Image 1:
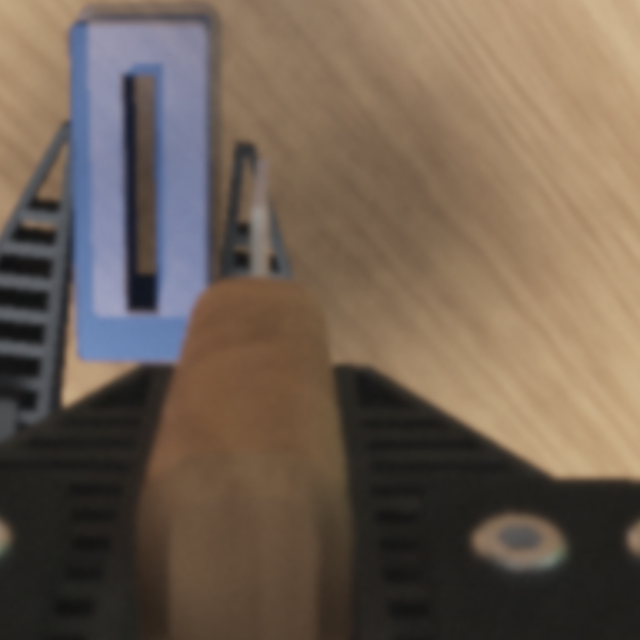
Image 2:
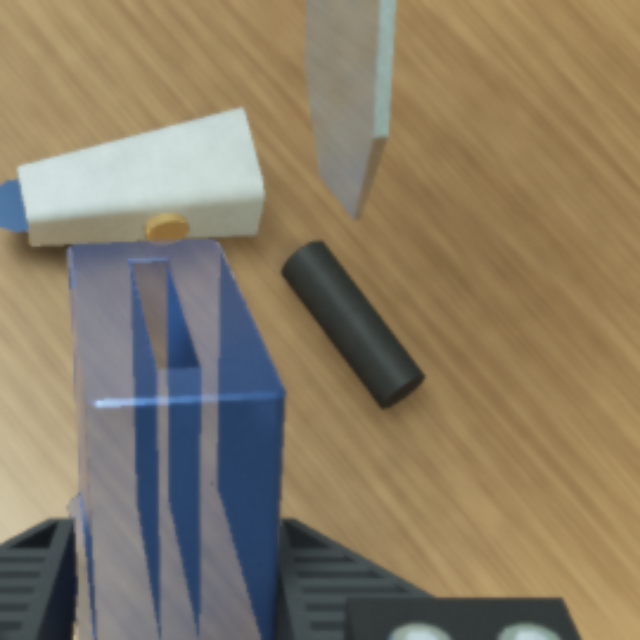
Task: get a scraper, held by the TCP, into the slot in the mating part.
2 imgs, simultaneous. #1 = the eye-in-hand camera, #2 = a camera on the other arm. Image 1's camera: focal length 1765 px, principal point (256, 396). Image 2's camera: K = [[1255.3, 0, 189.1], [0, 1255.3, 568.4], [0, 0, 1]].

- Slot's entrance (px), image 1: (140, 195)
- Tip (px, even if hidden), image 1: (263, 265)
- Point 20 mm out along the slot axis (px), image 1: (131, 218)
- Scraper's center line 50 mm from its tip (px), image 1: (257, 358)
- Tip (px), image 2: (338, 196)
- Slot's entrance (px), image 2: (162, 307)
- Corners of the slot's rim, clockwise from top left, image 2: (130, 259), (166, 258), (201, 366), (157, 368)
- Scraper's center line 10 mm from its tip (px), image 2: (342, 73)
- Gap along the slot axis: 11.8 mm
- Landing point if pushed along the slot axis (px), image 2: (330, 326)
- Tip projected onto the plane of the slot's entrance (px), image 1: (261, 249)
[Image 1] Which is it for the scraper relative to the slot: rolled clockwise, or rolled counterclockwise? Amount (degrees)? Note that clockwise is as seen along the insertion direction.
0°
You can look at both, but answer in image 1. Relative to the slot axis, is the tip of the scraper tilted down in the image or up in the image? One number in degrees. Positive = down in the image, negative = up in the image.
0
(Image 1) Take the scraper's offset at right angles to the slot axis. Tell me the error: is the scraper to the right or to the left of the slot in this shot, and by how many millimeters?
To the right, 14.7 millimeters
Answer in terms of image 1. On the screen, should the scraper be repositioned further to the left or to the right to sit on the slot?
It should be repositioned further to the left.
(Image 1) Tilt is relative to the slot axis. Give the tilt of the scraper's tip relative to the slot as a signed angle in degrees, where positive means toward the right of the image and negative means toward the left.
+2°
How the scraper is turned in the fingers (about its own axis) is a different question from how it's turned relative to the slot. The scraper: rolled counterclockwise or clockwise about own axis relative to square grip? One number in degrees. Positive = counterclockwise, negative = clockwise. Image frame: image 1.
0
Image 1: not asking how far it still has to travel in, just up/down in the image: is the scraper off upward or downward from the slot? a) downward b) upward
a
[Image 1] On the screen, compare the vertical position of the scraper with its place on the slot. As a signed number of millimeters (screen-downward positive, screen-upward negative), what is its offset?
+6.7 mm
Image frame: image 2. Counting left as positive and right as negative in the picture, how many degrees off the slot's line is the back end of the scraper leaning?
2°
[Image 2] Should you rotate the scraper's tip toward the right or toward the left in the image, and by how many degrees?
Toward the left, 2°
